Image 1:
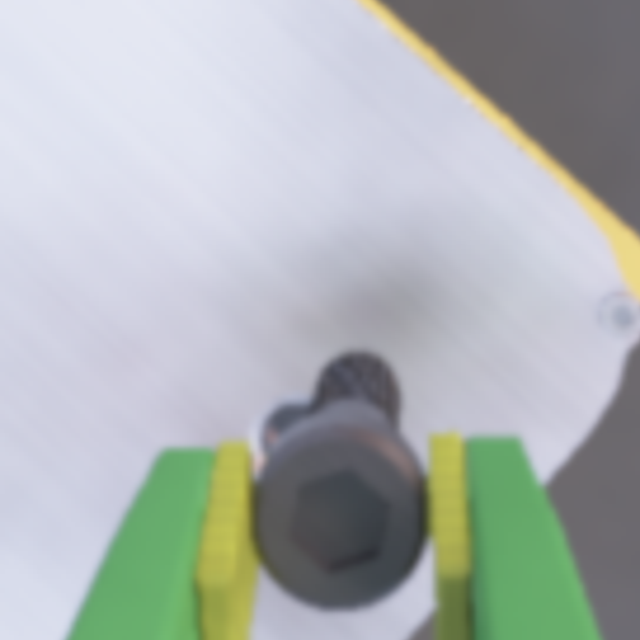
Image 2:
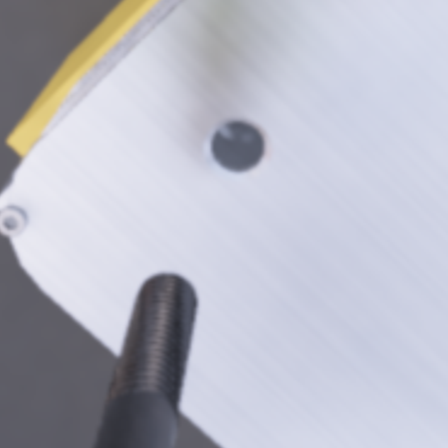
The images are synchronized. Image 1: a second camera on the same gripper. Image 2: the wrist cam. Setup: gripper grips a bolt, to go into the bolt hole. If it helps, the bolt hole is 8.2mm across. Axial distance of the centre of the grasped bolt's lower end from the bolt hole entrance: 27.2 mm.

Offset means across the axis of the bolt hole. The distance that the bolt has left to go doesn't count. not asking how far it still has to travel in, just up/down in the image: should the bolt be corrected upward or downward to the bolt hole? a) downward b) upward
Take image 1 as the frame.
a
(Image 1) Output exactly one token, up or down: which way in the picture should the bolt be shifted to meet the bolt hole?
down
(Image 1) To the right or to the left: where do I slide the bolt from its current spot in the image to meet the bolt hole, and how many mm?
To the left, 7 mm
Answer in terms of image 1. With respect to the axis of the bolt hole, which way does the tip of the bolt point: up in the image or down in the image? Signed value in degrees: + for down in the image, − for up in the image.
0
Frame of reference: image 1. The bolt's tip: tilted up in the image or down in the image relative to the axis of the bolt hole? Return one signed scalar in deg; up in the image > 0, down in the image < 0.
0
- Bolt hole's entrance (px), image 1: (297, 443)
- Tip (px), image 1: (358, 393)
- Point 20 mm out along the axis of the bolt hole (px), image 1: (285, 486)
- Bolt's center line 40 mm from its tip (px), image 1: (343, 492)
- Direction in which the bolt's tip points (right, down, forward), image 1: [0.03, 0.09, 1.00]
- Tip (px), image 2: (167, 298)
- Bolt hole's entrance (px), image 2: (237, 149)
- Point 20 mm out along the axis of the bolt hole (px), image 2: (229, 205)
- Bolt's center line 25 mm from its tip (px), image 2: (139, 421)
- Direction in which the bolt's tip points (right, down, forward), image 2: [0.03, -0.25, 0.97]
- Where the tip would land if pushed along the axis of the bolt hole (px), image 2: (188, 208)
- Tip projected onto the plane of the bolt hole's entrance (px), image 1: (364, 347)
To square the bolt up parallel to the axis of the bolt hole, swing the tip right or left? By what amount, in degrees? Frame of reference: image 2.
0°
